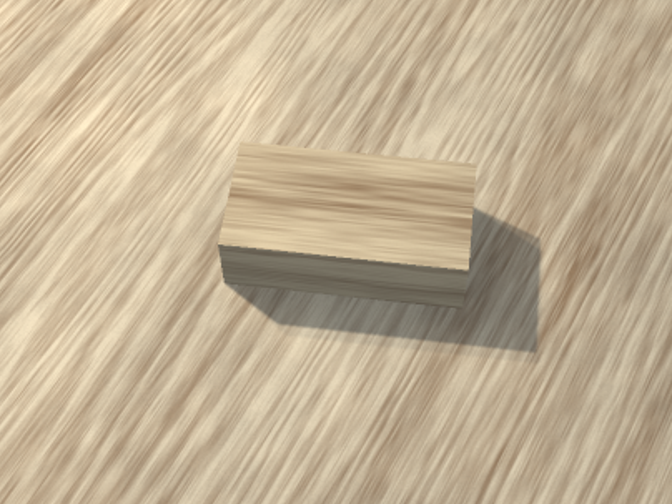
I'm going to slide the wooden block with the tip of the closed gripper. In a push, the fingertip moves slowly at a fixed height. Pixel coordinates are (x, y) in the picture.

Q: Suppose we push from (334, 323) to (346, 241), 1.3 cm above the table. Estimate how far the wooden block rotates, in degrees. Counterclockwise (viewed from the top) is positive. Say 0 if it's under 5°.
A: 0
